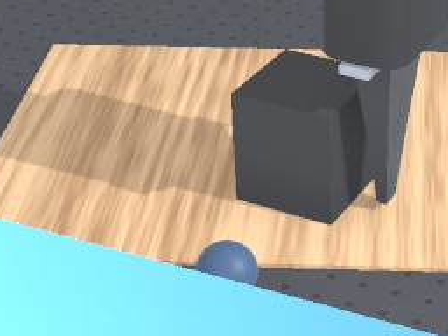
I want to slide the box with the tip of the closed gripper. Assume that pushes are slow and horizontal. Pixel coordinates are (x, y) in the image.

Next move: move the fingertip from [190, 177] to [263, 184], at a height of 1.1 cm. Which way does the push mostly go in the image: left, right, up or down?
right

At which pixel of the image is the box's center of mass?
[307, 134]

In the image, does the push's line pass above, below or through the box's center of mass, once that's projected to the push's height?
Below it

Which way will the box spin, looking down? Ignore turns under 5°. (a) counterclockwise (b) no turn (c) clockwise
a
